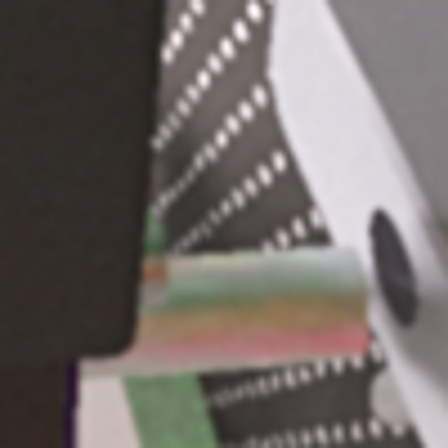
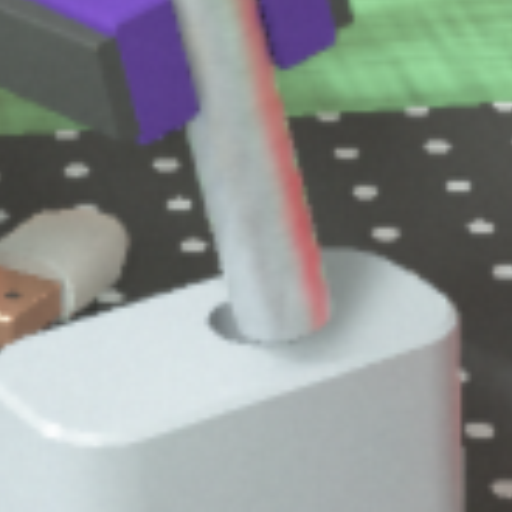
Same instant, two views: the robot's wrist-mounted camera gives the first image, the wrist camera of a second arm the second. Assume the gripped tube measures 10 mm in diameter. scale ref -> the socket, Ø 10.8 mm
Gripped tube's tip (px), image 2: (284, 314)
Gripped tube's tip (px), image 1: (356, 302)
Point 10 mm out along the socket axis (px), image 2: (255, 230)
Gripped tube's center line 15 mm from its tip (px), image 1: (188, 314)

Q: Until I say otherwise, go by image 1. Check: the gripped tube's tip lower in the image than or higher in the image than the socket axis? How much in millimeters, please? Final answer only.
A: Lower, 2 mm

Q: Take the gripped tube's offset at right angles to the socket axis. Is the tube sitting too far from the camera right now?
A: Yes
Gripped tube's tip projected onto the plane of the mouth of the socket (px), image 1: (384, 294)
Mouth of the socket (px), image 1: (392, 267)
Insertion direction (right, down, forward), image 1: [0.96, -0.25, 0.10]
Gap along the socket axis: 3 mm

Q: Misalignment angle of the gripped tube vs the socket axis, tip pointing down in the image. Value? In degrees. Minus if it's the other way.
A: 10.7

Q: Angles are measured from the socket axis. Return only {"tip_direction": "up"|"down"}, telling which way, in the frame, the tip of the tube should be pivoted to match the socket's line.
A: {"tip_direction": "up"}
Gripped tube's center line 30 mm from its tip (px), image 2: (217, 50)
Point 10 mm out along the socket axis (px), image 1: (284, 297)
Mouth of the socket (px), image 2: (260, 320)
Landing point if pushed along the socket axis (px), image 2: (285, 339)
